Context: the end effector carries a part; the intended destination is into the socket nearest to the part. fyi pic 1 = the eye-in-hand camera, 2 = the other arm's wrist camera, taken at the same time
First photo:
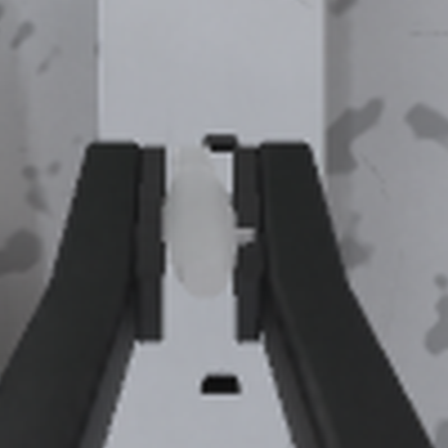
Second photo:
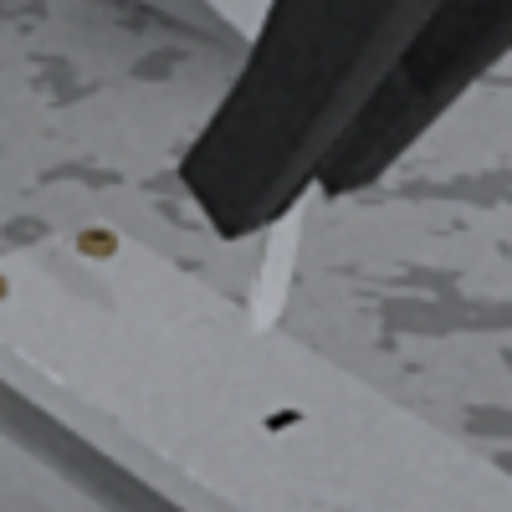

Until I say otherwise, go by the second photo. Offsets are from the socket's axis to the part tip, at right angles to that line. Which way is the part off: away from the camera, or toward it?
toward
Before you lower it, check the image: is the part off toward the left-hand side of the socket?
Yes
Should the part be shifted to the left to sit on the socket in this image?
No
